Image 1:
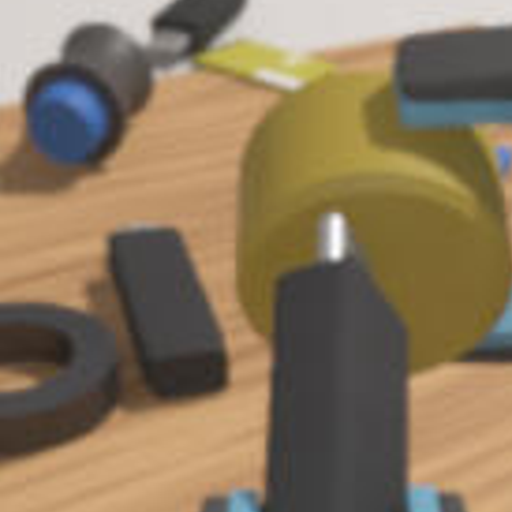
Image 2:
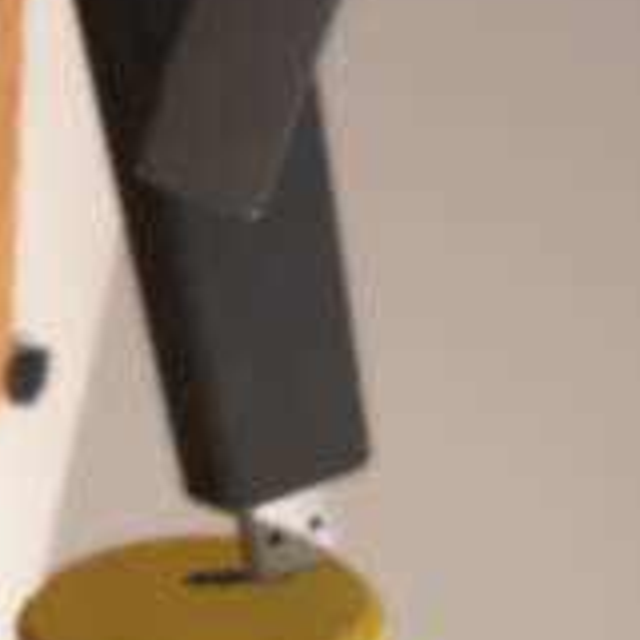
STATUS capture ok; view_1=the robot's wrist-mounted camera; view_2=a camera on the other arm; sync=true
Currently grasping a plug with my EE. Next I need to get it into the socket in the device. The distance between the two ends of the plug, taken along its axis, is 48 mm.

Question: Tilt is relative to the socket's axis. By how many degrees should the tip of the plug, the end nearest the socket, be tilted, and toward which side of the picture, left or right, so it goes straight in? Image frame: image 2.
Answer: 9° to the left

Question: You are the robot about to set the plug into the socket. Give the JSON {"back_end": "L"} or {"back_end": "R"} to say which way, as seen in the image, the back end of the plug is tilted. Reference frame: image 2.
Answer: {"back_end": "L"}

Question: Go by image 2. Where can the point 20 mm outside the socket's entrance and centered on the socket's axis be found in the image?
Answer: (228, 314)

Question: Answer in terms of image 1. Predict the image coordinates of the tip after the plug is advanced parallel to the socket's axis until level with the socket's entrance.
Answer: (346, 236)

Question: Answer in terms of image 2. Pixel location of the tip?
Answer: (294, 567)

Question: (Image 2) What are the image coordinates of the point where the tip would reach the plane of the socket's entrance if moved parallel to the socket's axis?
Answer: (294, 575)

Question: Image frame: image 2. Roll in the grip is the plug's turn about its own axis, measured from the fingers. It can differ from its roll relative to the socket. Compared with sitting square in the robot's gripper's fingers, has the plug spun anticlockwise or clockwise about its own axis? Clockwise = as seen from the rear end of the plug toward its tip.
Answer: anticlockwise

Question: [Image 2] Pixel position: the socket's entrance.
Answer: (237, 577)

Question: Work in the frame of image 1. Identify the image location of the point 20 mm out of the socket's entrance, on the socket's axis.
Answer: (351, 433)

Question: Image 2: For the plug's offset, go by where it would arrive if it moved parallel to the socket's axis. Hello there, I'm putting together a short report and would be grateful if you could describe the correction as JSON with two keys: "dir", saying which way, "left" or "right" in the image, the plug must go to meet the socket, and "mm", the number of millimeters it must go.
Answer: {"dir": "left", "mm": 4}

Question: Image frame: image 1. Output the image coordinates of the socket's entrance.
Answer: (345, 271)

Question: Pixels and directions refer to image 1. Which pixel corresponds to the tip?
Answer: (346, 241)

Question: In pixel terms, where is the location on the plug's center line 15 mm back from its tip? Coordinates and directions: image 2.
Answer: (259, 376)

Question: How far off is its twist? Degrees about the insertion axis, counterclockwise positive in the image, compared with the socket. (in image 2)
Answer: +26

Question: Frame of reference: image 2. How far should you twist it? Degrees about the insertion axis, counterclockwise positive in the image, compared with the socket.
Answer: -26

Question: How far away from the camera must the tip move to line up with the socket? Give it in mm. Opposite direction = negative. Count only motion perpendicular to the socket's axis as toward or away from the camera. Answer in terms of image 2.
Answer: 0

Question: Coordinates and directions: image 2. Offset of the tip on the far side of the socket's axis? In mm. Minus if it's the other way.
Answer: 0

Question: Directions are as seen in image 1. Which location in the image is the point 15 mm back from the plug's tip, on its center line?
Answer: (342, 378)
